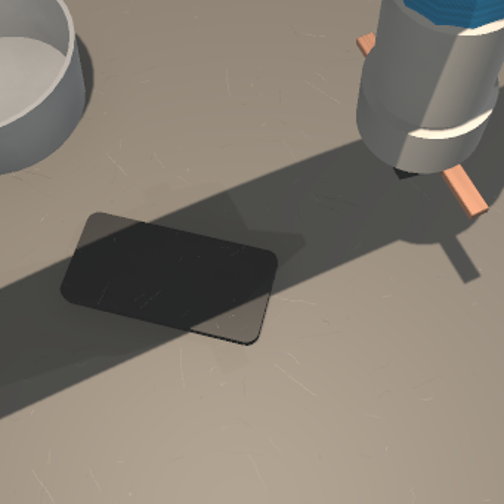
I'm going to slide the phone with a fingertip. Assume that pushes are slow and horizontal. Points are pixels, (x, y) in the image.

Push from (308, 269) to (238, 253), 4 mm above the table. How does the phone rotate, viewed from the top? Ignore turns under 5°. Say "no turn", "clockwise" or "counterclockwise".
counterclockwise
